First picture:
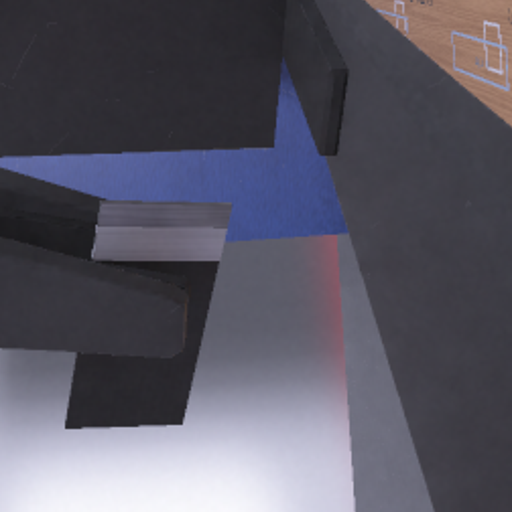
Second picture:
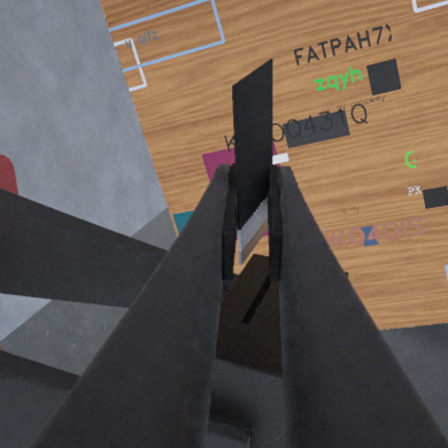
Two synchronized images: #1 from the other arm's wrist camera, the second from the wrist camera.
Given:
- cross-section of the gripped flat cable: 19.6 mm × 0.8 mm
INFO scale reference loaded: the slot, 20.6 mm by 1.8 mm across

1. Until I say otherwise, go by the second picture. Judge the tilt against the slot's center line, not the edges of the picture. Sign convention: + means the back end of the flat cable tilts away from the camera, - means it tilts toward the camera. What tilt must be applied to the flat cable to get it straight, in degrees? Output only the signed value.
+7
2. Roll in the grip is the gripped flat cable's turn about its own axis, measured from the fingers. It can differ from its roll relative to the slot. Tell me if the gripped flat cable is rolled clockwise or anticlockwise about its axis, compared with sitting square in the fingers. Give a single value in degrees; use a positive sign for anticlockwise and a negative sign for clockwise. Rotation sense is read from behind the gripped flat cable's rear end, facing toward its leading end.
-23
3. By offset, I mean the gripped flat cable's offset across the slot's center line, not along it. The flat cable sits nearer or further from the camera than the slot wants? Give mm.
Further, 6.7 mm.
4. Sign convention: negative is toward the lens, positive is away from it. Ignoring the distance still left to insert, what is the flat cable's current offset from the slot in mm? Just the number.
6.7
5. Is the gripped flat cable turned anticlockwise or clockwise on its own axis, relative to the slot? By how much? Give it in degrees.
clockwise, 5°
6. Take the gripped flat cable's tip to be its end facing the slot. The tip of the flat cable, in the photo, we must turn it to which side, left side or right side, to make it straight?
left
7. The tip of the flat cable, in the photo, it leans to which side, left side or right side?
right
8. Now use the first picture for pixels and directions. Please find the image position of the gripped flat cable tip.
(167, 203)
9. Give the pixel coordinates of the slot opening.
(125, 122)
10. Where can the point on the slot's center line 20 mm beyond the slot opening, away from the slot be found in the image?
(123, 238)
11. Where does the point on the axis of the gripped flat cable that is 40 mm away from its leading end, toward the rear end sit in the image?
(127, 410)
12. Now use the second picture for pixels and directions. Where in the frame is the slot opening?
(258, 297)
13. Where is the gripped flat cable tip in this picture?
(256, 241)
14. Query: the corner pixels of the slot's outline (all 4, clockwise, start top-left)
(267, 274), (274, 275), (248, 323), (240, 321)
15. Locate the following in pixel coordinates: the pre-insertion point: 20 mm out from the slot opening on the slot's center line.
(261, 225)
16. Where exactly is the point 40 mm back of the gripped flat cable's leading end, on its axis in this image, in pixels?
(254, 86)
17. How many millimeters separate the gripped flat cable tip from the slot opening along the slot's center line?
11.8 mm
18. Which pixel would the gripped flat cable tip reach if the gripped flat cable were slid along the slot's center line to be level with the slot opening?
(255, 281)
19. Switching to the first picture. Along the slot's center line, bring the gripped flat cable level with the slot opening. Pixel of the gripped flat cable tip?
(170, 132)
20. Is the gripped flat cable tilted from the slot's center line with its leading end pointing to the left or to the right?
right
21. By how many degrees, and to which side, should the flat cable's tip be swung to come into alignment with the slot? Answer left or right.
7 degrees, left
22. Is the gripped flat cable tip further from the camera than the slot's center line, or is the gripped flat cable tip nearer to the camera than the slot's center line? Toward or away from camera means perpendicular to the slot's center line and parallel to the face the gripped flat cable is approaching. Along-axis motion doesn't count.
nearer
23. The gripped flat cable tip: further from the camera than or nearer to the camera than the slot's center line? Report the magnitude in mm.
nearer, 2.1 mm
